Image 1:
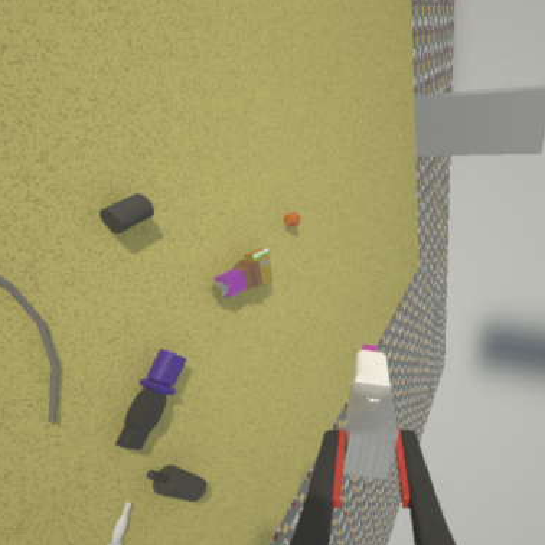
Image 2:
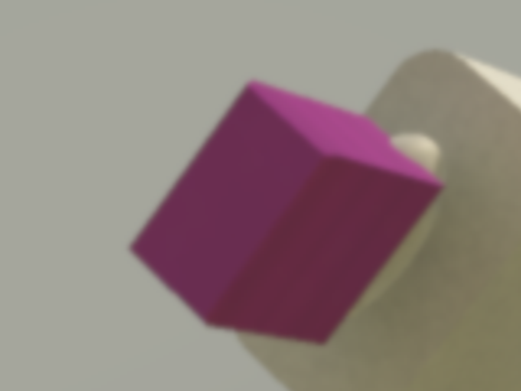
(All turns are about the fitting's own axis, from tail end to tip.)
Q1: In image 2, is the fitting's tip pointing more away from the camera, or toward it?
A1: Toward

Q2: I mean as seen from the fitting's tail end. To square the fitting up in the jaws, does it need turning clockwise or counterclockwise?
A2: Counterclockwise

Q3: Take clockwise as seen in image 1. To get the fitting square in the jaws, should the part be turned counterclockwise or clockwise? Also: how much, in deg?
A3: 9° counterclockwise
